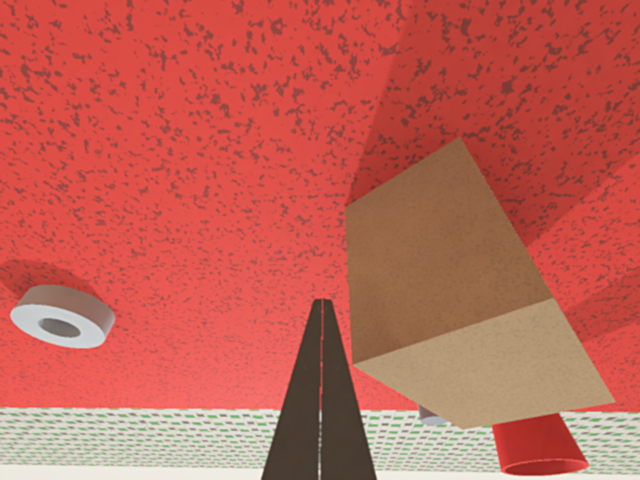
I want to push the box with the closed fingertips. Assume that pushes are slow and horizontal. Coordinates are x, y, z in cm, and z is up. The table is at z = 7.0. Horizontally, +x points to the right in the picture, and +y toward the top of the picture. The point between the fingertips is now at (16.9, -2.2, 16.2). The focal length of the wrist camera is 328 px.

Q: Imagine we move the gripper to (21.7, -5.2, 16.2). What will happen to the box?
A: It slides along with almost no turn.

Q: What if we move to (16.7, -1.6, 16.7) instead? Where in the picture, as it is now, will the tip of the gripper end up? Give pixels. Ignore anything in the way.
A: (317, 309)

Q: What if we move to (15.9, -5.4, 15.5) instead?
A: (301, 334)
